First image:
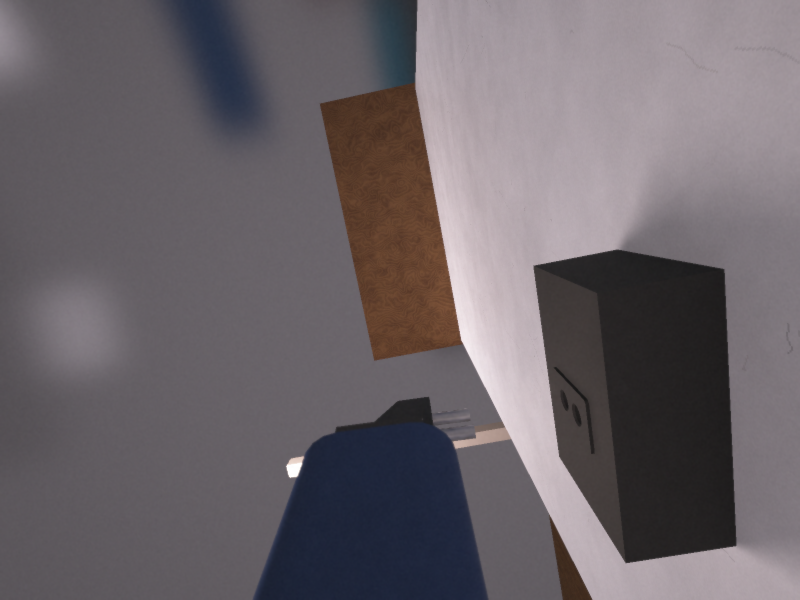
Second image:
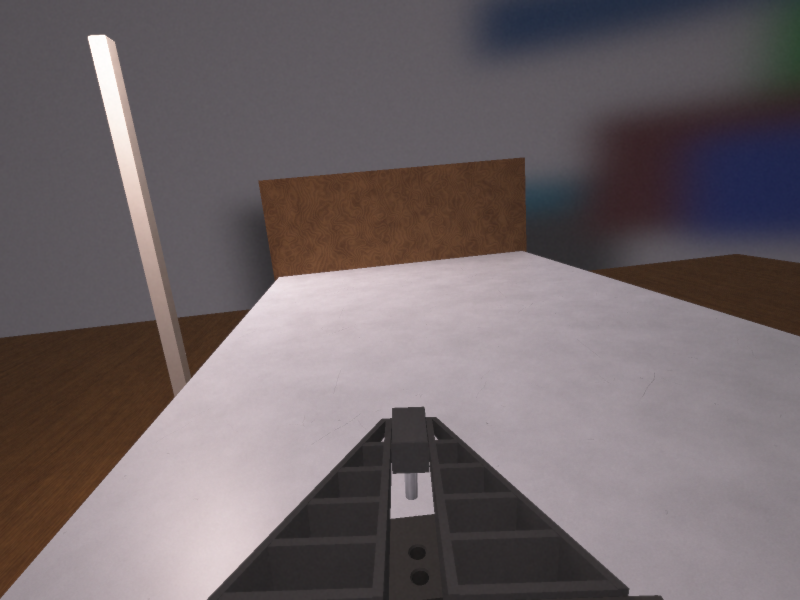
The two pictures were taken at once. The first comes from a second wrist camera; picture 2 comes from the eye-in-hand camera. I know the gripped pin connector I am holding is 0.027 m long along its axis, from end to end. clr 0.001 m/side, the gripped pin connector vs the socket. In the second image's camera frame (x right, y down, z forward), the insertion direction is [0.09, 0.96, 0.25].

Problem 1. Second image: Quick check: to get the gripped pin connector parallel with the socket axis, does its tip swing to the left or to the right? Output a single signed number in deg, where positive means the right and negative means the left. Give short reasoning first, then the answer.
Tip at [411, 485]
20 mm back along its center line: [409, 439]
If it were straight, that would be at [406, 439]
The difference has a component of 2.6 px to the right
At about 2.66 px/mm, that's 2.6 / 2.66 = 1.0 mm
Its tail end leans asin(1.0 / 20) = 3° that way, so its tip points to the left
=> 3
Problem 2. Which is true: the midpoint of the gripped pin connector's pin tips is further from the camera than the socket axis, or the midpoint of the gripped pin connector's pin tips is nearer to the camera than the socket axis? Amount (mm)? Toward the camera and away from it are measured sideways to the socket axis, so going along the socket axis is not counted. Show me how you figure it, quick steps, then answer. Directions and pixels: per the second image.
The second image: tip at [411, 485], socket at [419, 563]
The first image: tip at [471, 422], socket at [570, 407]
Let g be the gap along the axis, d the offset away from the second image's camera, and s the offset to the right in the second image
s ≈ 0.0 mm
In the second image it looks 26.2 mm out along the axis: 0.7 g + 0.71 d = 26.2
In the first image it looks 35.0 mm out along the axis: 0.97 g + 0.23 d - 0.13 s = 35.0
Solving: g = 35.7 mm, d = 1.7 mm
=> 1.7 mm further
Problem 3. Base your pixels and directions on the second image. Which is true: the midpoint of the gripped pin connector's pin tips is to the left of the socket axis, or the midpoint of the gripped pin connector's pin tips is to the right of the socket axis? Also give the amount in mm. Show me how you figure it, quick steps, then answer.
Tip at [411, 485], socket at [419, 563]
Gap along the axis ≈ 35.9 mm
Pushed straight in, it lands at [418, 560]
Its miss has a component of 0.1 px to the left
Scale that way ≈ 2.46 px/mm
Offset = 0.1 / 2.46 = 0.0 mm
=> 0.0 mm
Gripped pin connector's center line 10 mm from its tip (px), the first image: [445, 426]
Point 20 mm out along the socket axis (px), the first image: [515, 416]
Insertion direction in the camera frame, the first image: [0.98, -0.19, -0.05]
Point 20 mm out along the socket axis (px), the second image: [415, 522]
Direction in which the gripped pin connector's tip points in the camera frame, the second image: [0.04, 0.97, 0.25]
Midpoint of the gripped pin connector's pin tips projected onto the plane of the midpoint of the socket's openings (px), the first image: [568, 405]
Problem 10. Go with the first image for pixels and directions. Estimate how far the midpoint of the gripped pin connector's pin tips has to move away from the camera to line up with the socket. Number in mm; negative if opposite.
-1.3
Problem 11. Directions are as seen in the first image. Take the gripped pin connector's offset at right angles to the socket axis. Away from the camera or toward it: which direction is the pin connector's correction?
Toward the camera.
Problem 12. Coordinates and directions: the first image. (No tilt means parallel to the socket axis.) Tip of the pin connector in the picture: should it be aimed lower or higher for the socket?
higher
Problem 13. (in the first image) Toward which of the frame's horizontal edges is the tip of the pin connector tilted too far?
Toward the bottom edge
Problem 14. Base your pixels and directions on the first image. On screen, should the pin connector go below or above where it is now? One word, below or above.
below
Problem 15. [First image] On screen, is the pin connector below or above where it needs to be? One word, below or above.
above
